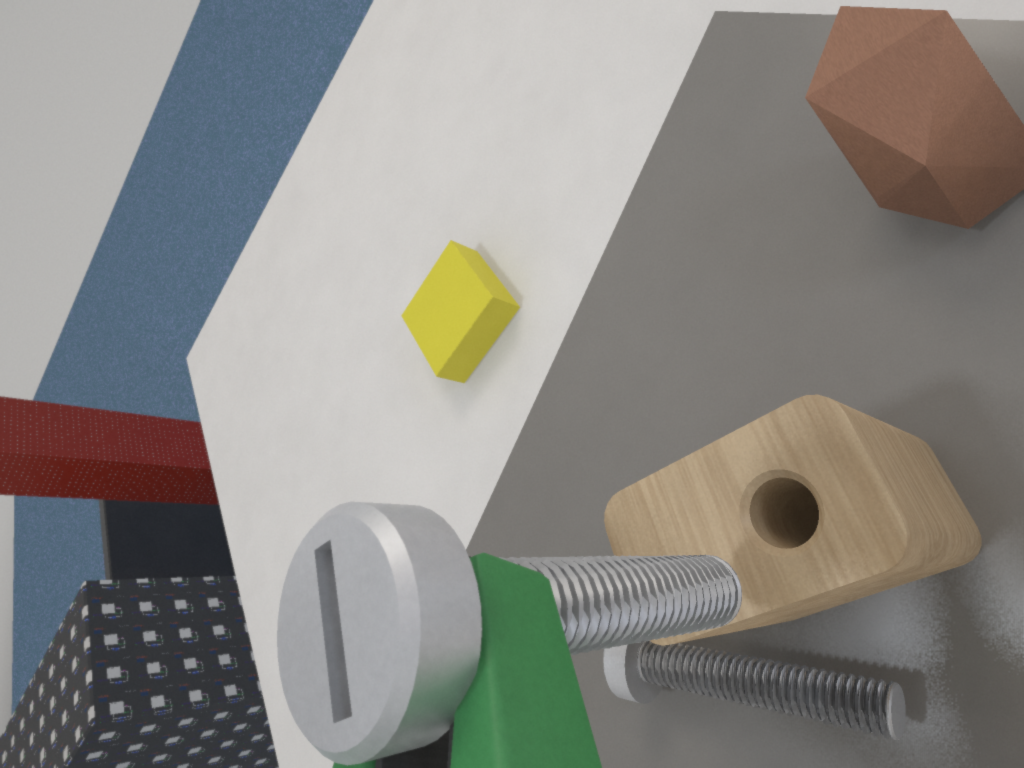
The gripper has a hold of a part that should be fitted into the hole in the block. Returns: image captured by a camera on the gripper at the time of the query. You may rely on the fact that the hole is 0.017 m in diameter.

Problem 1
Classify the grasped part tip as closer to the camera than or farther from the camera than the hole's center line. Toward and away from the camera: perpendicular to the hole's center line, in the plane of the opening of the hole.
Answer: farther
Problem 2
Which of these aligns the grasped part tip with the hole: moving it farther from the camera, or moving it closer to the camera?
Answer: closer
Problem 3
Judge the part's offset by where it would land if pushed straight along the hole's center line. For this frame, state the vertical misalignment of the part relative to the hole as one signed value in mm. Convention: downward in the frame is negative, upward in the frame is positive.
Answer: -17.5 mm
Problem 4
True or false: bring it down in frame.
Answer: False
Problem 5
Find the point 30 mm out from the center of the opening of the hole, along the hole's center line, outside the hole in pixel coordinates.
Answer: (721, 507)
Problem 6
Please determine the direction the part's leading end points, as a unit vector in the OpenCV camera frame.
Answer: [0.68, 0.18, 0.71]
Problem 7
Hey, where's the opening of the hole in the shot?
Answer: (780, 512)
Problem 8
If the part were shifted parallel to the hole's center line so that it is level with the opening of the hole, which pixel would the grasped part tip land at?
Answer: (748, 587)
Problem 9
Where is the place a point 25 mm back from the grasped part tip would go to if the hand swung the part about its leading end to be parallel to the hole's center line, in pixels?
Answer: (649, 596)
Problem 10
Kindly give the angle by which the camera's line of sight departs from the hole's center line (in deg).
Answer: 22
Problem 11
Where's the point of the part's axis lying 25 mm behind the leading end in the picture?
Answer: (649, 596)
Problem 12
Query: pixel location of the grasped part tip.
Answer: (710, 590)
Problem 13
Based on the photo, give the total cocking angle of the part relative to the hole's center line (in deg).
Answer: 0
